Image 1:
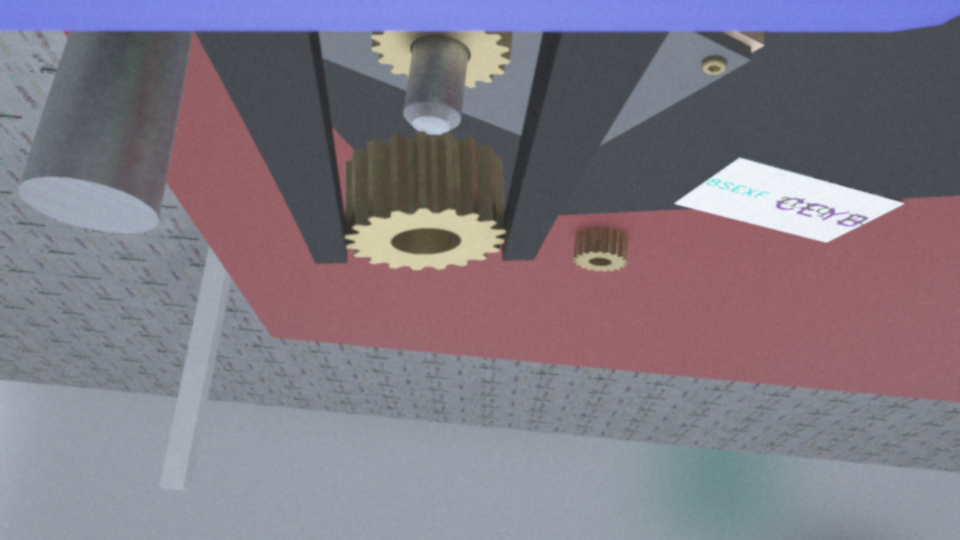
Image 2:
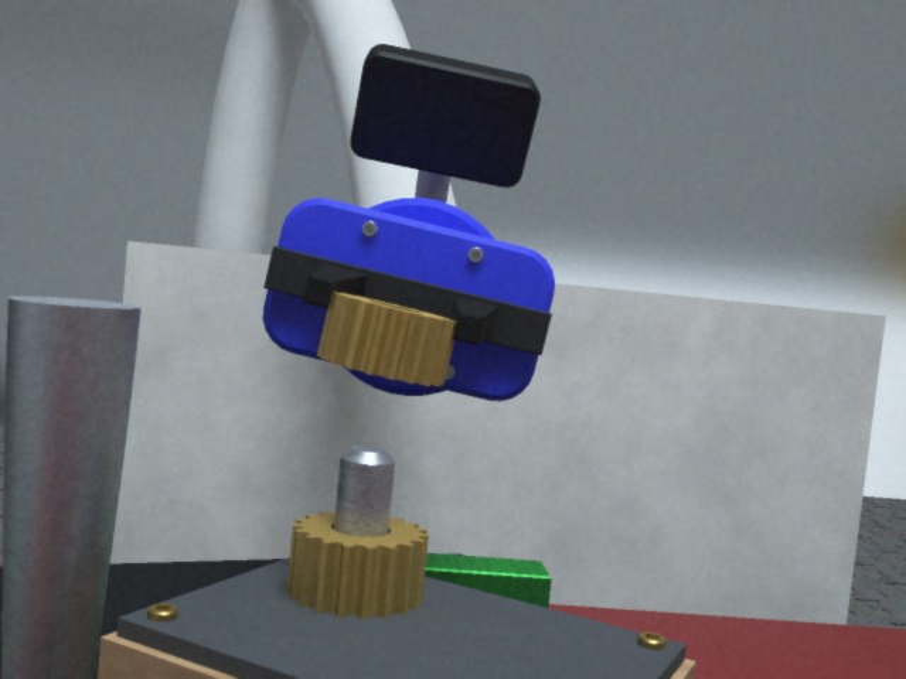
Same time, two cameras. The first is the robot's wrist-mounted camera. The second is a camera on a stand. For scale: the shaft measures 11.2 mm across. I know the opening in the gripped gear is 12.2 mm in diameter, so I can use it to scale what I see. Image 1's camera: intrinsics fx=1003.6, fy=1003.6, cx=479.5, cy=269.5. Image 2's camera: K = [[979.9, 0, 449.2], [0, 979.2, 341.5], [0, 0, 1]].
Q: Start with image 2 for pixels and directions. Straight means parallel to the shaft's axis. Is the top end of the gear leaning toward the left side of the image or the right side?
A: Right side

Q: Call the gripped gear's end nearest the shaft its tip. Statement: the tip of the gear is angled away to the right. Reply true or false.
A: false

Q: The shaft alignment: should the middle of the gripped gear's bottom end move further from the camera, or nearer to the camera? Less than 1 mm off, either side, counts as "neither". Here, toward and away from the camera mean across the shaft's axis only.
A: nearer
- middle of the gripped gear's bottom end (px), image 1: (424, 168)
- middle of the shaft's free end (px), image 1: (430, 125)
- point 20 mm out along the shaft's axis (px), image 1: (418, 220)
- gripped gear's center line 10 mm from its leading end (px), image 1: (425, 220)
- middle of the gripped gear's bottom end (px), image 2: (380, 369)
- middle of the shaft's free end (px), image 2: (368, 449)
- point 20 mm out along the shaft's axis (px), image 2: (377, 351)
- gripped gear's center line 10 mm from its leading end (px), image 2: (391, 324)
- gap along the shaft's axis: 15.1 mm
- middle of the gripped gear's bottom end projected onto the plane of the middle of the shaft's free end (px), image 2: (374, 439)
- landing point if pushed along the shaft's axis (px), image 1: (433, 93)

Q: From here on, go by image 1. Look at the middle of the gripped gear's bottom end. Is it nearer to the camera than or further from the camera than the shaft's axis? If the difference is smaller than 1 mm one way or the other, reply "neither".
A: nearer

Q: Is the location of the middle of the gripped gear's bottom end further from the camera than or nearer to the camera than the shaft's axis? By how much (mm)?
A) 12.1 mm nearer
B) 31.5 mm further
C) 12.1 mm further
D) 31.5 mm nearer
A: A
